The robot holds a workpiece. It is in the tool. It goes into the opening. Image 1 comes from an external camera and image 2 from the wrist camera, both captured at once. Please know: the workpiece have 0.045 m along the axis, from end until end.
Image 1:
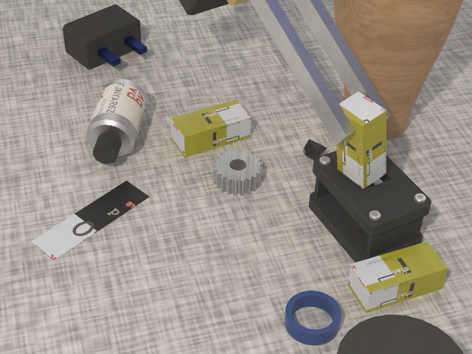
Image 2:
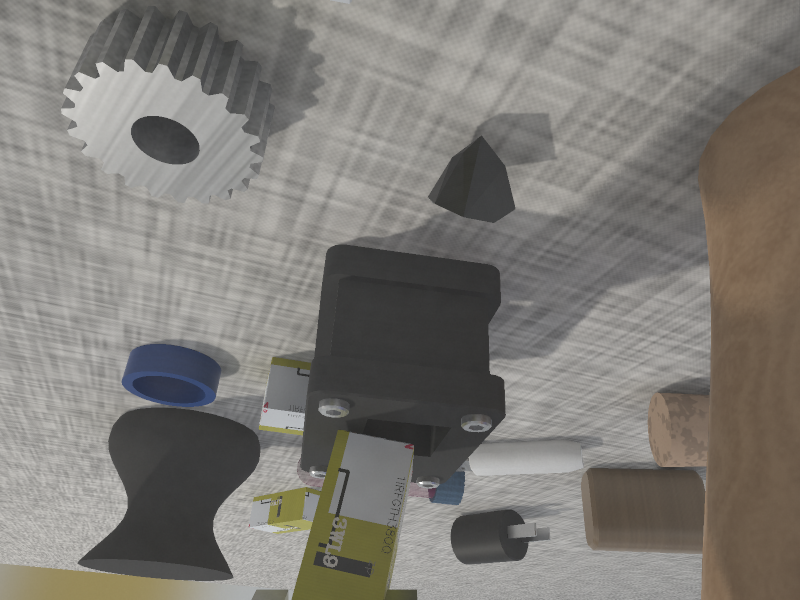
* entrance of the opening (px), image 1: x=367, y=171
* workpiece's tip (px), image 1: x=361, y=171
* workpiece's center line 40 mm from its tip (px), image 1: x=360, y=115
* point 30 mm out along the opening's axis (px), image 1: x=374, y=127
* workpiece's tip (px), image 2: x=377, y=452
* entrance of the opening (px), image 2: x=401, y=439
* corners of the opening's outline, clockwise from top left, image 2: x=367, y=418, x=451, y=427, x=430, y=456, x=356, y=449
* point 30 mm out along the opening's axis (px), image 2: x=393, y=588
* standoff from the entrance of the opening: 3.1 mm
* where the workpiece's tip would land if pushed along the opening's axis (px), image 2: x=378, y=438
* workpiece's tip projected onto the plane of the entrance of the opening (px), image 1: x=360, y=175
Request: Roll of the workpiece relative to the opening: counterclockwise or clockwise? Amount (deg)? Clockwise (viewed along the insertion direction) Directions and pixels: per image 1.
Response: counterclockwise, 9°
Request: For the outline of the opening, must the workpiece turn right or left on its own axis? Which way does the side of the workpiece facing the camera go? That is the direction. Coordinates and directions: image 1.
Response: left
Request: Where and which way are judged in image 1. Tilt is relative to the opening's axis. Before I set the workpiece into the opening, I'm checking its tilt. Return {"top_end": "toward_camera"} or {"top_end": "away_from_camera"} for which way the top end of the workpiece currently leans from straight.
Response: {"top_end": "toward_camera"}
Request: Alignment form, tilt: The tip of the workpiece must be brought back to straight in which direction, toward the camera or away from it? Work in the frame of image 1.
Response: The tip must be brought back 6° toward the camera.
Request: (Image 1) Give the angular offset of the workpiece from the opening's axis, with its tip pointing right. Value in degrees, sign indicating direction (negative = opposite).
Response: 7
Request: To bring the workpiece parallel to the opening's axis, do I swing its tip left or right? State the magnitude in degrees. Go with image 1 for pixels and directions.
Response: left, 7°
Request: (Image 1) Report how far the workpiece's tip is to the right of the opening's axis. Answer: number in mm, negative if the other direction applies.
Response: -2.9
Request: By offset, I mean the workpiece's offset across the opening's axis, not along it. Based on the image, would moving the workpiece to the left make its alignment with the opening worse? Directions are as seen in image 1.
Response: Yes
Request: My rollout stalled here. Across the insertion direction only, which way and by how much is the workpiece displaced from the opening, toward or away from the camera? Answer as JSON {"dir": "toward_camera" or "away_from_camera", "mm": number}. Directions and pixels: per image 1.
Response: {"dir": "toward_camera", "mm": 4.2}
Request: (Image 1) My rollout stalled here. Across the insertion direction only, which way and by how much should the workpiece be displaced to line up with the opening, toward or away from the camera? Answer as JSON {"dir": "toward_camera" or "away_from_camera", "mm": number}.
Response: {"dir": "away_from_camera", "mm": 4.2}
